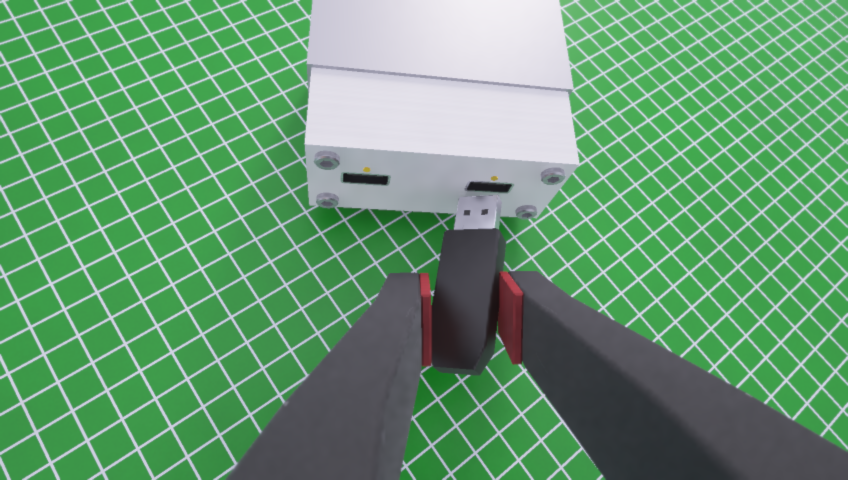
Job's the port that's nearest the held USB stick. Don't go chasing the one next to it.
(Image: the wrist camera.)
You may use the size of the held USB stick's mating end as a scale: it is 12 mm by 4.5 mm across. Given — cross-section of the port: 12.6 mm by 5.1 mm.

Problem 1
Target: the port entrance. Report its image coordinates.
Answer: (489,187)

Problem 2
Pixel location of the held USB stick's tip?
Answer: (480,199)

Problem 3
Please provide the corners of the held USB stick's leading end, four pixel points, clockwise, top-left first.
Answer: (458,196), (498,194), (502,202), (463,204)

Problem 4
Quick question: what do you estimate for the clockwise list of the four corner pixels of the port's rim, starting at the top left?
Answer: (470,181), (512,184), (507,192), (466,190)

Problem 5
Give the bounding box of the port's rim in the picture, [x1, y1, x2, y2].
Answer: [466, 181, 512, 192]

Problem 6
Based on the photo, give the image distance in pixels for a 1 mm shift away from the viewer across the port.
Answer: 1.7

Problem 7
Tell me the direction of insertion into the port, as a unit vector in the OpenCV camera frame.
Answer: [-0.02, -0.91, 0.41]

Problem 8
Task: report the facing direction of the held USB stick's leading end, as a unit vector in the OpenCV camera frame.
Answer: [0.16, -0.88, 0.44]

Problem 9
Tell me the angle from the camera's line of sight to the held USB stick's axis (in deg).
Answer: 59

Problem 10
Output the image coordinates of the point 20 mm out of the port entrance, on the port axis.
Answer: (494,250)

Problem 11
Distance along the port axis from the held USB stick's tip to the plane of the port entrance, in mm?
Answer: 2 mm

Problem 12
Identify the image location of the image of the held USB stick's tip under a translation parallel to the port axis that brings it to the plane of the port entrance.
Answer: (479,192)

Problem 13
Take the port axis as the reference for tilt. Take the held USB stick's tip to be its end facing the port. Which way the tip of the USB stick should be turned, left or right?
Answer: It should be turned to the left.

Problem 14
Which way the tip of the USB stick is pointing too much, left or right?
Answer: It points too much to the right.

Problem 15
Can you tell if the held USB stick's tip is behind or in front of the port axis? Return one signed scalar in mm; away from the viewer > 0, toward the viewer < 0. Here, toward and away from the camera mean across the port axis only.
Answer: +3

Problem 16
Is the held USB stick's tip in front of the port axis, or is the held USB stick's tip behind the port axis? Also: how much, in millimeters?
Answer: 3 mm behind

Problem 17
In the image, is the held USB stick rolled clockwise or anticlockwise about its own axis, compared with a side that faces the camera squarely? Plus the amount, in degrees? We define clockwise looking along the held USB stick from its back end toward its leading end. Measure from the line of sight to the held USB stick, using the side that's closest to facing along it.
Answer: 20° anticlockwise

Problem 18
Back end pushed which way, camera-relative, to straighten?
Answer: Away from the camera.

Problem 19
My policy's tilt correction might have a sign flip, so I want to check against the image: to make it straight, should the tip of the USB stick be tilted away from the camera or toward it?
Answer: The tip should be tilted toward the camera.

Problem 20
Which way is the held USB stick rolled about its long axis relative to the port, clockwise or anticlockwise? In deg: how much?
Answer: 31° anticlockwise

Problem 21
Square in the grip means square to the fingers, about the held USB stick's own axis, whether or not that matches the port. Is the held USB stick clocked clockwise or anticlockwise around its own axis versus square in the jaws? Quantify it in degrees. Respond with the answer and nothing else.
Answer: 22° anticlockwise
